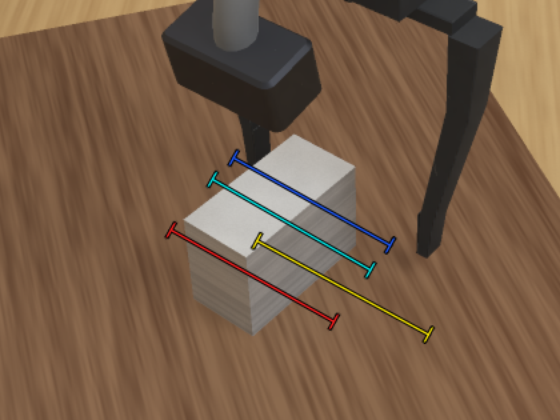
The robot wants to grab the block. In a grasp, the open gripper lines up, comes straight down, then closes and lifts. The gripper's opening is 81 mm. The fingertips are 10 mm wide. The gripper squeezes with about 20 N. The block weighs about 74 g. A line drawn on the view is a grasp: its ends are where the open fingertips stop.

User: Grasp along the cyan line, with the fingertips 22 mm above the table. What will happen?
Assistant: It's held firmly, and lifts cleanly.
